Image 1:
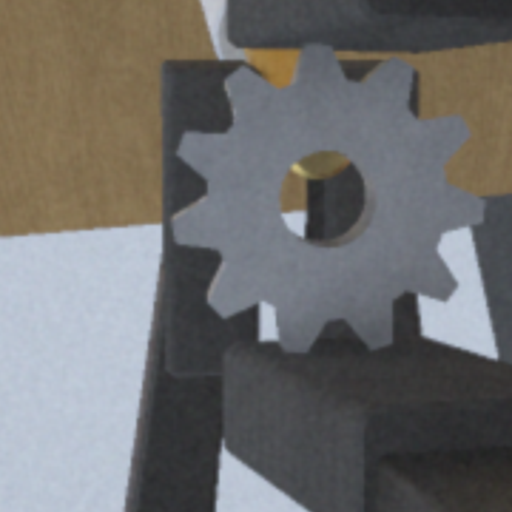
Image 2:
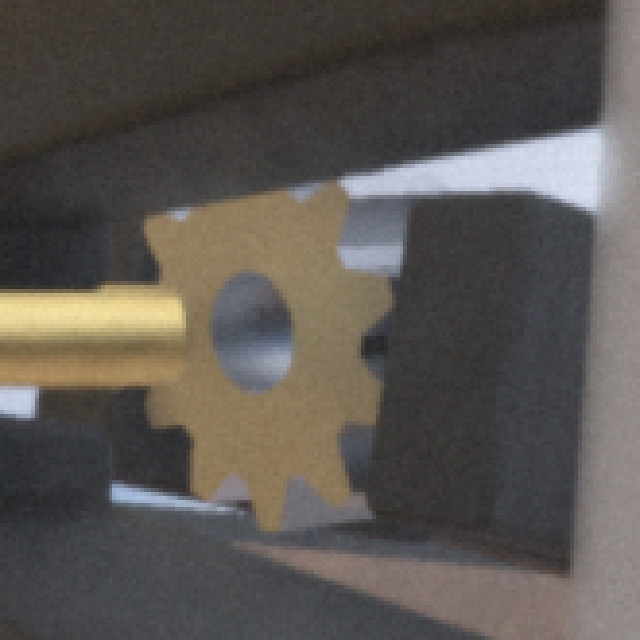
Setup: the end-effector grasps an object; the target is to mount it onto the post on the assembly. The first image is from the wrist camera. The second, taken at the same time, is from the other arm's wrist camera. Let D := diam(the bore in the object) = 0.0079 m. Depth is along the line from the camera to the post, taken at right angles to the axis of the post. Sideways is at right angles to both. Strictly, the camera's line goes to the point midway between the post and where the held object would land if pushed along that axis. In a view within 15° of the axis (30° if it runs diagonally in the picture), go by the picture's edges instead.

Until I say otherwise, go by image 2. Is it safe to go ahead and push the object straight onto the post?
Not yet. Swing the object's back end 4 degrees down in the image and 15 degrees closer to the camera, pivoting on its leading end. Shift the object 3.4 mm farther from the camera. Then slide it straight on.
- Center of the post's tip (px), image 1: (319, 145)
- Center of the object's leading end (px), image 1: (320, 195)
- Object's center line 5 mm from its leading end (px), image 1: (325, 197)
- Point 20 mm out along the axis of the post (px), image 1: (353, 215)
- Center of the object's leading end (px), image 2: (251, 332)
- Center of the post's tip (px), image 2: (175, 335)
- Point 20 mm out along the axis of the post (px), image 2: (454, 333)
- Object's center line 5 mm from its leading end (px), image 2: (311, 327)
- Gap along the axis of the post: 3.7 mm
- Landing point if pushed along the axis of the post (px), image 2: (197, 332)
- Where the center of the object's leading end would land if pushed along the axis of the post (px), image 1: (315, 182)
